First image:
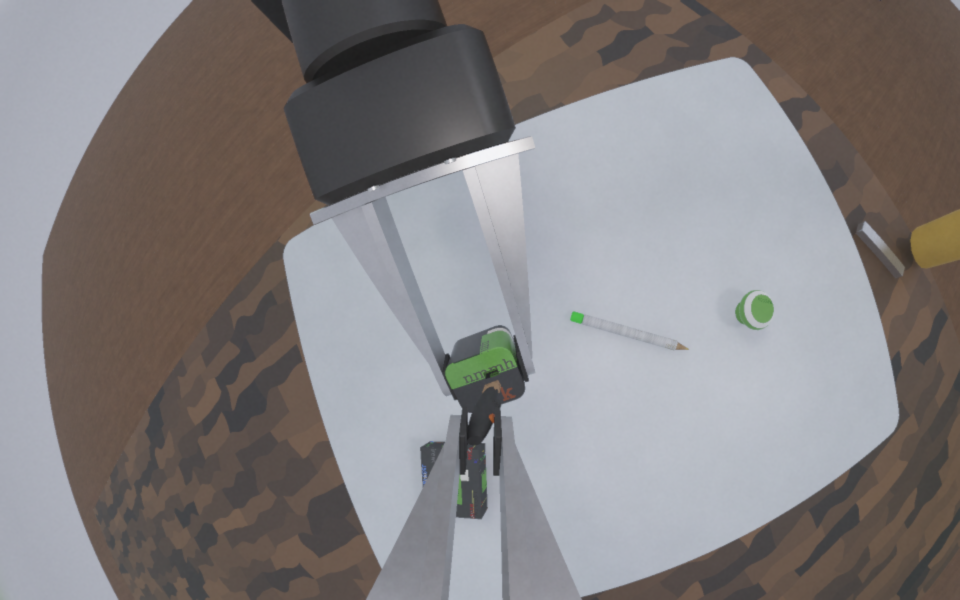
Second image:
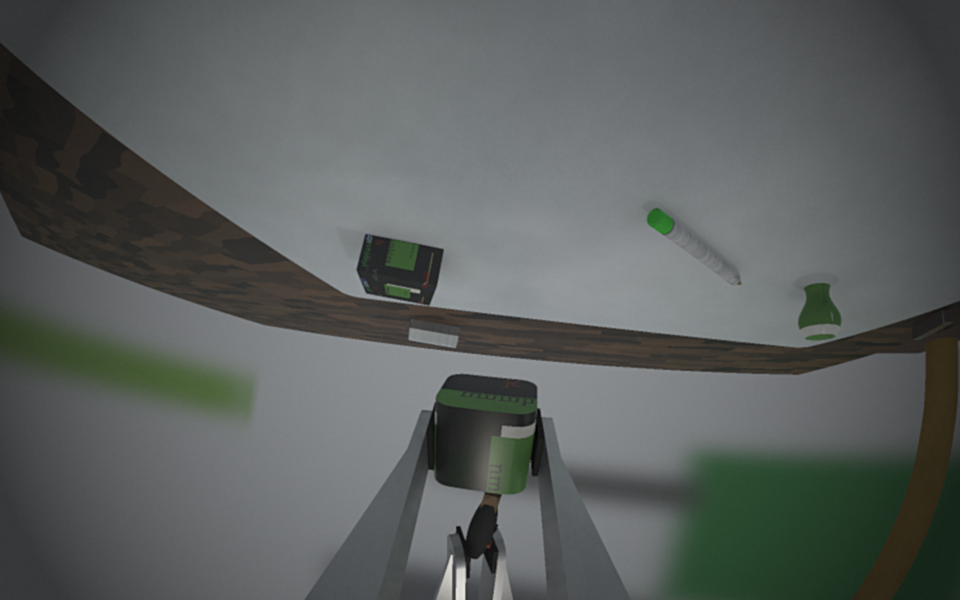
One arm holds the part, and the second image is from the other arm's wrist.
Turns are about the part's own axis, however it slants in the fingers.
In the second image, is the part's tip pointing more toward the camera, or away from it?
Toward

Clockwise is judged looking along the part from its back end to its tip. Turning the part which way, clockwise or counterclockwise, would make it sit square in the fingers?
Clockwise

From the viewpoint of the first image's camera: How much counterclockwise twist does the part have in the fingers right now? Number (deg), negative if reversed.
30

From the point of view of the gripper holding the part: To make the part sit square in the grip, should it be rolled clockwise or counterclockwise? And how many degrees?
Clockwise, 30°
